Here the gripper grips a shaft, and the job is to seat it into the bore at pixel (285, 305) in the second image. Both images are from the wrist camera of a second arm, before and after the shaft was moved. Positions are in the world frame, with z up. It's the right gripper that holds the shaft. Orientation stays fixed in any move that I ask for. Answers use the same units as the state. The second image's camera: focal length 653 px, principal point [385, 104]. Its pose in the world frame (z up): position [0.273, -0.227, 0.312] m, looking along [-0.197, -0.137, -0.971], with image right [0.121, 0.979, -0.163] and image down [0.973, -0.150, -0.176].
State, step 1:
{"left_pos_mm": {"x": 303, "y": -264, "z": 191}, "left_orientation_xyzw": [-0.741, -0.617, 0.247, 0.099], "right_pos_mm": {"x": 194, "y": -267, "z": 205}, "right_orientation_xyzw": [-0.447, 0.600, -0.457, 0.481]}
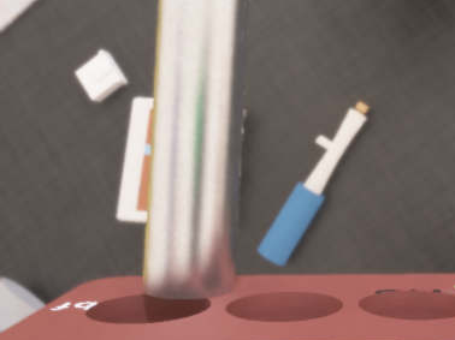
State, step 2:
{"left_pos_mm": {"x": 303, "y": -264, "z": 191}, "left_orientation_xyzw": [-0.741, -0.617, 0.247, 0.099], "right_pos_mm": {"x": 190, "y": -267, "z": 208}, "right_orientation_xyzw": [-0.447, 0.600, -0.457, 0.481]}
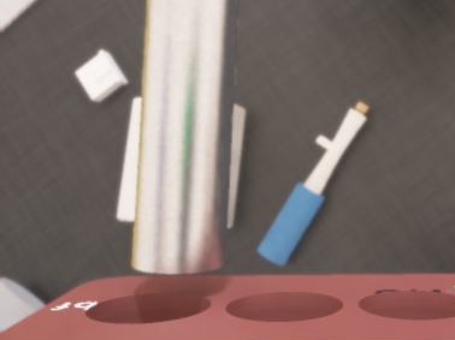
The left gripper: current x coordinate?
303

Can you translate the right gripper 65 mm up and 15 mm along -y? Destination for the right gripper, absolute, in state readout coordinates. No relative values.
{"x": 190, "y": -282, "z": 273}
